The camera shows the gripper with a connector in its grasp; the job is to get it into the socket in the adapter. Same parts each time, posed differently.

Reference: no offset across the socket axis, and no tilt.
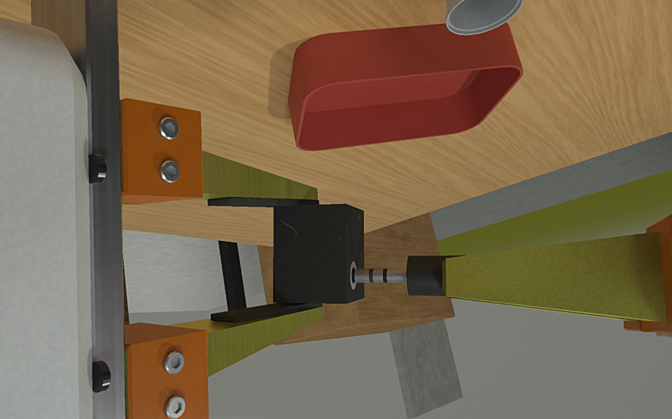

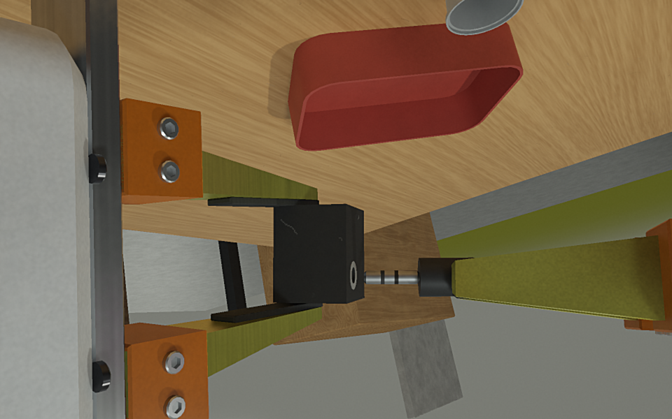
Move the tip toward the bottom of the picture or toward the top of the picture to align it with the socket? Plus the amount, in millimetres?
Up, 0.5 mm
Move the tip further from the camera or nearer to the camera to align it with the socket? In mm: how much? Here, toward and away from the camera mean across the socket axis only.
Nearer, 2.7 mm
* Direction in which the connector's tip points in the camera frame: [-1.00, 0.01, 0.07]
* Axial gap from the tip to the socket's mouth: 2.2 mm

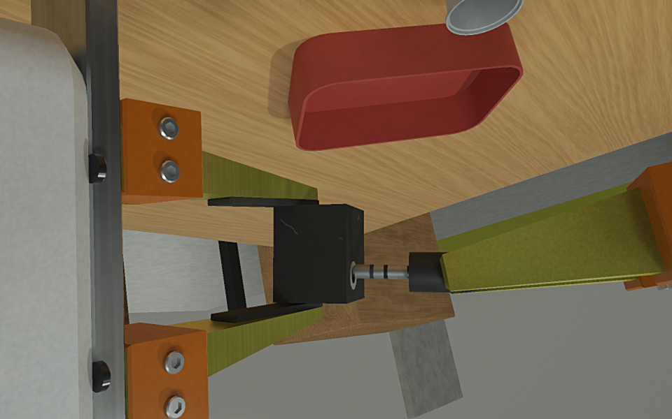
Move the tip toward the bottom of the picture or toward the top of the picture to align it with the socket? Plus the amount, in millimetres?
Down, 1.0 mm
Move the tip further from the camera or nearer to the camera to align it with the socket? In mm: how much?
Further, 0.8 mm
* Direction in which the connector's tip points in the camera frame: [-0.99, 0.01, 0.17]
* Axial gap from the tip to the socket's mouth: 0.3 mm

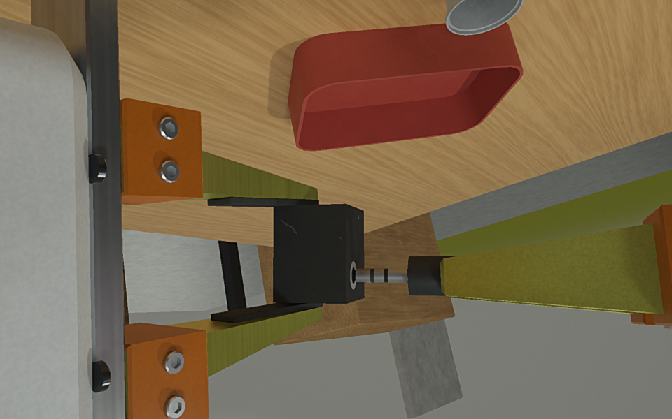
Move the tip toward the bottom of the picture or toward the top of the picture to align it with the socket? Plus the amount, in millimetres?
0.0 mm
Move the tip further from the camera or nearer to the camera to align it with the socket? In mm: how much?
Nearer, 1.1 mm
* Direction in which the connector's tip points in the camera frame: [-0.97, 0.02, 0.24]
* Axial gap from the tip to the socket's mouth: 0.2 mm

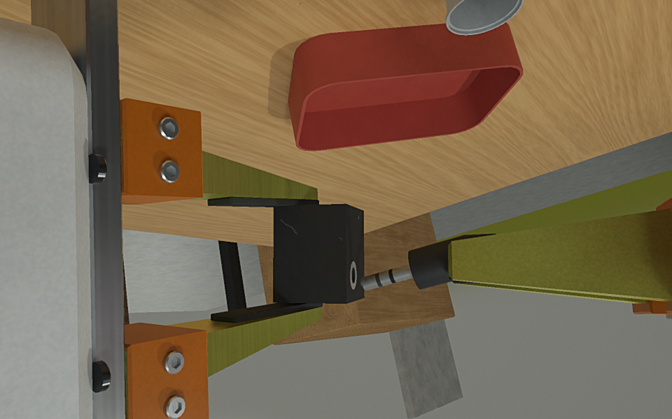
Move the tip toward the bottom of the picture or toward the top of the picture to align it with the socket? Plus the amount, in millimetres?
Up, 2.2 mm
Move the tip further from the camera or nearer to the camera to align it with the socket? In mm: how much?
Further, 0.1 mm
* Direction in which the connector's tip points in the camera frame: [-0.90, 0.29, 0.31]
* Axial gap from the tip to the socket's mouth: 2.4 mm

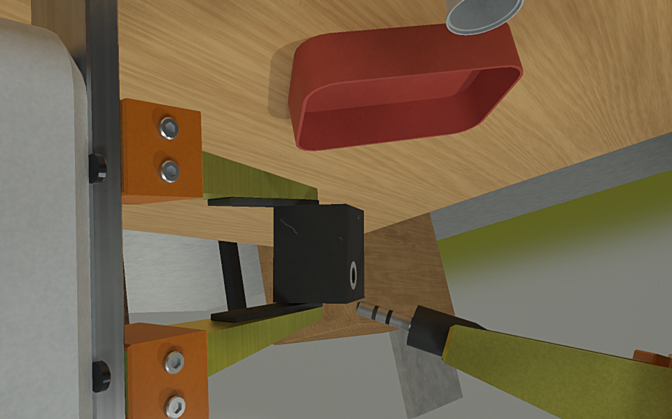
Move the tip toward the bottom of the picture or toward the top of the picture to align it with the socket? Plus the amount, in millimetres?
Up, 7.8 mm
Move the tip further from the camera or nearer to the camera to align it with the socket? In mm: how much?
Further, 4.2 mm
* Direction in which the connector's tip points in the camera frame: [-0.93, -0.26, 0.28]
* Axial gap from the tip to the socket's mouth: 2.0 mm

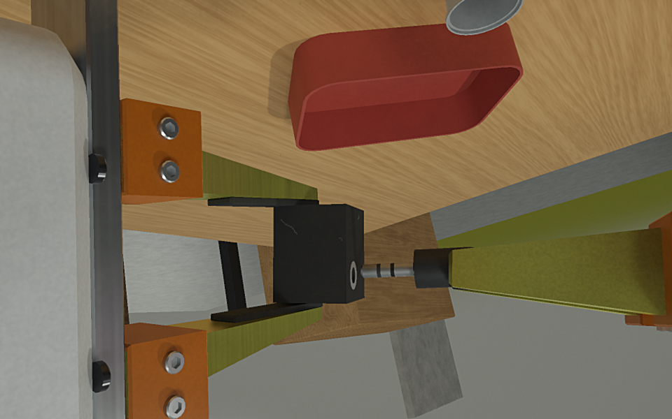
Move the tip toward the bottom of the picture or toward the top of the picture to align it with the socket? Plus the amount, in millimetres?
Down, 1.0 mm
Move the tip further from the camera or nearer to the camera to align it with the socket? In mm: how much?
Nearer, 3.6 mm
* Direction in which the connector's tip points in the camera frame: [-0.97, 0.07, 0.24]
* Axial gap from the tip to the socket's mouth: 1.4 mm

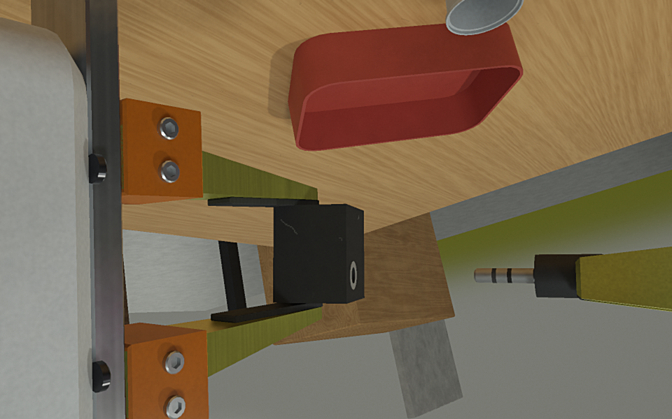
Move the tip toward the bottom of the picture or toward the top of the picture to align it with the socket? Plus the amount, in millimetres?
Down, 0.1 mm
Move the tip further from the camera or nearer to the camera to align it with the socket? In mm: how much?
Nearer, 0.2 mm
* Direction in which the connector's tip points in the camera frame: [-0.91, 0.04, 0.41]
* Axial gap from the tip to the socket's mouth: 29.9 mm
